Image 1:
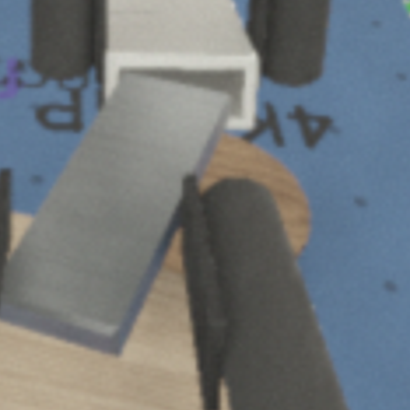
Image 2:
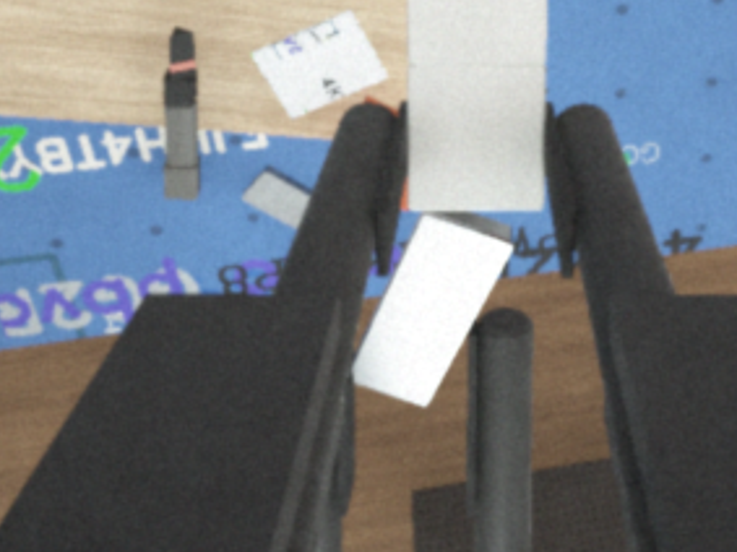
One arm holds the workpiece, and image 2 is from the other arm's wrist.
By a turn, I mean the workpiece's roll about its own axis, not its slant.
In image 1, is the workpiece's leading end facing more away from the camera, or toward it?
Away
